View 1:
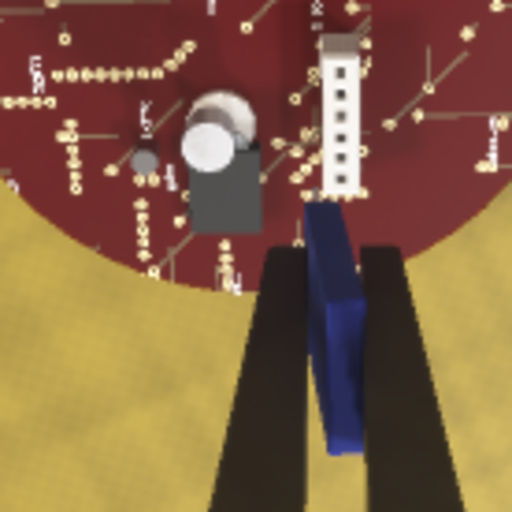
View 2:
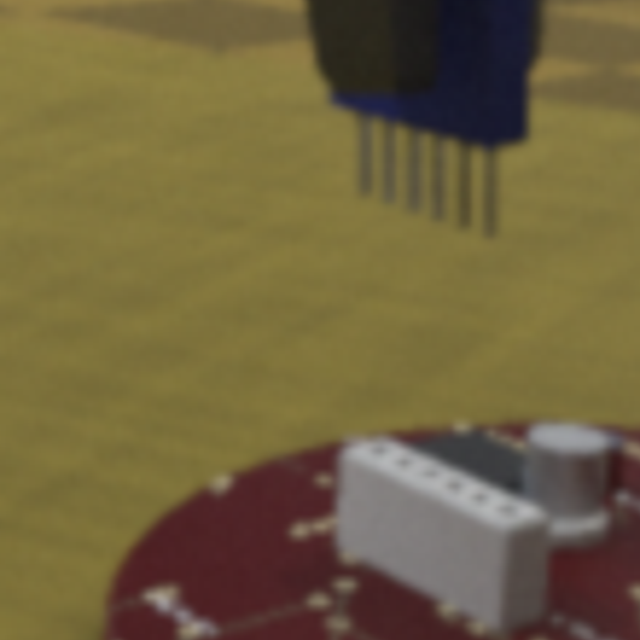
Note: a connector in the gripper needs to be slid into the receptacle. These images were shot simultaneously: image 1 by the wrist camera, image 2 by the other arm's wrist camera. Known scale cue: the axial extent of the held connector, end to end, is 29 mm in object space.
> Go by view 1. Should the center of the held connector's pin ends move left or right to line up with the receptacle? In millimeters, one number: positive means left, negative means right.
-2.8
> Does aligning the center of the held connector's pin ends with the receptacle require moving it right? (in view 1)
Yes
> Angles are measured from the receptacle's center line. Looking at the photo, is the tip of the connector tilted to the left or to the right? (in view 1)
To the left.
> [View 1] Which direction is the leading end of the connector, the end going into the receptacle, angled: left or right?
left
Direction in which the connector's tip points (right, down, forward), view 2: [0.02, 0.93, 0.36]
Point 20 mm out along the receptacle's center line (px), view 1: (342, 199)
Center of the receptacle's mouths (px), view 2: (443, 479)
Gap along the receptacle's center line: 16.7 mm
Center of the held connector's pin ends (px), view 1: (316, 245)
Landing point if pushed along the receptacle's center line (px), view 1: (316, 181)
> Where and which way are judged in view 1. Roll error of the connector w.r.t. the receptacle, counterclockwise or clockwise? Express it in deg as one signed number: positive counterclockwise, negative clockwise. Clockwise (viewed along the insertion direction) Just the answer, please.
0
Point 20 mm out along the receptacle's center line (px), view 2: (466, 193)
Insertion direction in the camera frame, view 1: [0.01, -0.42, 0.91]
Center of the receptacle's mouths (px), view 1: (340, 126)
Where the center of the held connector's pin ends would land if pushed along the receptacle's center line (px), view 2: (408, 441)
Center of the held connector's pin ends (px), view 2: (425, 214)
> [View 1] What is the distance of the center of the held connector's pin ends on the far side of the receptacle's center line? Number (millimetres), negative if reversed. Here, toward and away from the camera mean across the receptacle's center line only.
+6.8
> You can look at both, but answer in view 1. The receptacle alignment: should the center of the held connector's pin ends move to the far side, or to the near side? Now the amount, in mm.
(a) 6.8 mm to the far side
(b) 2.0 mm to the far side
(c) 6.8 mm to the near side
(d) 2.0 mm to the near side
c
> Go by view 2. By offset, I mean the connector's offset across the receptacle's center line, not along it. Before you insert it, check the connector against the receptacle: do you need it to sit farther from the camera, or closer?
Closer
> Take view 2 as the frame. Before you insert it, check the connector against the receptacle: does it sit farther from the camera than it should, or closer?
Farther
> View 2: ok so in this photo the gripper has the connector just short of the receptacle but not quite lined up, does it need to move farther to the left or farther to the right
farther to the right
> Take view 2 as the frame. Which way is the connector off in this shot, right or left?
It's off to the left.
